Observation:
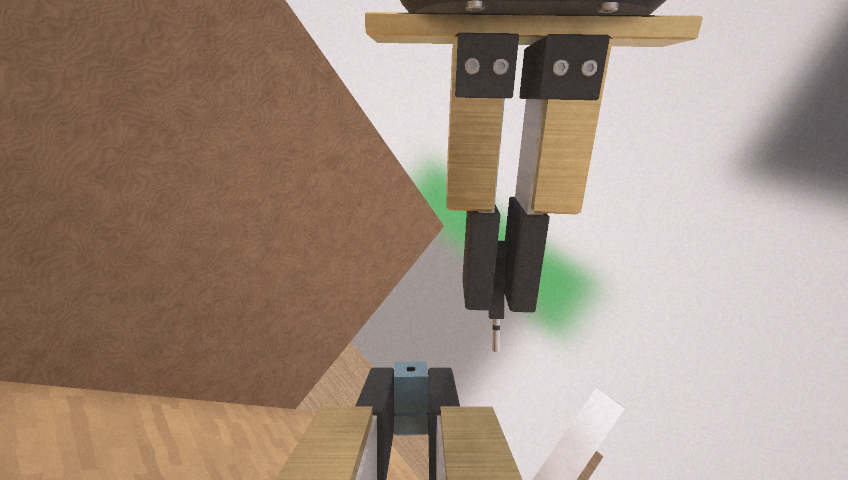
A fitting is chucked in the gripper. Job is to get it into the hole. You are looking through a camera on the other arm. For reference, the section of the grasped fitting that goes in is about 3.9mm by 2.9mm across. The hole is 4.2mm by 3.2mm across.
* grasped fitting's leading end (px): [496, 350]
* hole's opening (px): [410, 368]
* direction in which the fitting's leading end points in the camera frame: [-0.02, 1.00, -0.09]
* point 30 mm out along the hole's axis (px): [410, 294]
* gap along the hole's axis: 6.0 mm
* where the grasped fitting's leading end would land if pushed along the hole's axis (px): [495, 365]
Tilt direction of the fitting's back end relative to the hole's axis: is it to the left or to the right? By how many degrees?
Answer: 0°
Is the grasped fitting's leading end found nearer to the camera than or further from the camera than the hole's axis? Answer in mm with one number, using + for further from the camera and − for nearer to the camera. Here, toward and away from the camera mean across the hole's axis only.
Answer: 6.8
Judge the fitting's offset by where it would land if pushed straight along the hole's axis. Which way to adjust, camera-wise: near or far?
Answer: Near.
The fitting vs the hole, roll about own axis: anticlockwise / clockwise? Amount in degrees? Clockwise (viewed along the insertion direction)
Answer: Hard to tell from this view: somewhere between 29° clockwise and 19° anticlockwise. A closer look or another angle would help.
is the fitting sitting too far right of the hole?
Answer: yes
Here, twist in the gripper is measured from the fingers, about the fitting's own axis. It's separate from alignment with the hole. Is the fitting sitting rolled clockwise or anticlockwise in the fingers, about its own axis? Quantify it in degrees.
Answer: Can't tell exactly from this view: somewhere between 28° clockwise and 20° anticlockwise. A closer look or another angle would help.
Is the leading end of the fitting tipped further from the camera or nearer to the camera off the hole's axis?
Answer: nearer
